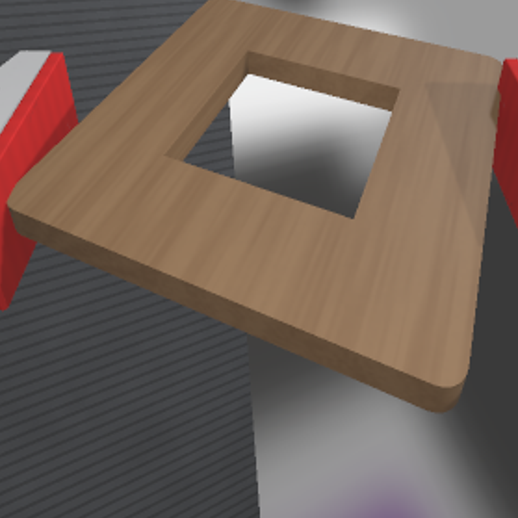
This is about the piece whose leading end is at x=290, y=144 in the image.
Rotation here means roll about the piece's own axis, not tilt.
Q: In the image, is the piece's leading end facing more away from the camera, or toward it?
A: Away
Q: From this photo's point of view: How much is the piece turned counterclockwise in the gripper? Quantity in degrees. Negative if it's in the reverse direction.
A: -22
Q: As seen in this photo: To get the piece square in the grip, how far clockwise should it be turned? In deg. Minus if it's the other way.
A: -22
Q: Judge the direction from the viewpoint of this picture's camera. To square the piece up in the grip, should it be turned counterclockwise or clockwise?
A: Counterclockwise
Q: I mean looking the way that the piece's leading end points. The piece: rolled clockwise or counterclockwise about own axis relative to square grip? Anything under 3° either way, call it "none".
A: Clockwise
